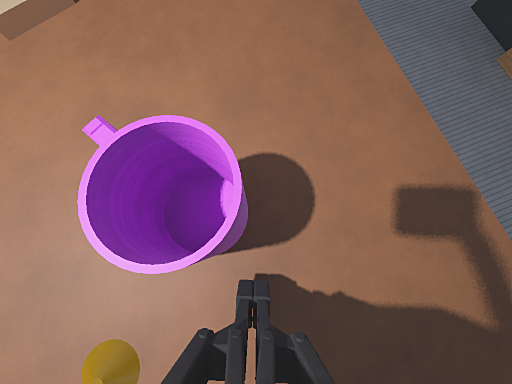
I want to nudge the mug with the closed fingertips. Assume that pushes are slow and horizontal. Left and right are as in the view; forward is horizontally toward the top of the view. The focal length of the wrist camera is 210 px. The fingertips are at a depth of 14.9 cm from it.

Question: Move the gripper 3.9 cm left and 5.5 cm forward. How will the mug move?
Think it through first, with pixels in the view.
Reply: The push goes from [253, 294] to [202, 216].
In the view, it goes mostly up.
The center of mass is at [185, 199]. Projected to the push's height, it's at [195, 204].
The push's line passes through the center of mass.
Pushing up, through the center of mass, slides it with almost no turn.
Answer: It slides along with almost no turn.

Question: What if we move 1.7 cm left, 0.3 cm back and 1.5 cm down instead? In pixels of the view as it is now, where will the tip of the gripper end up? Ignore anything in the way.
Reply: [231, 293]

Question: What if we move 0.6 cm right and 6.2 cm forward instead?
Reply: [261, 207]
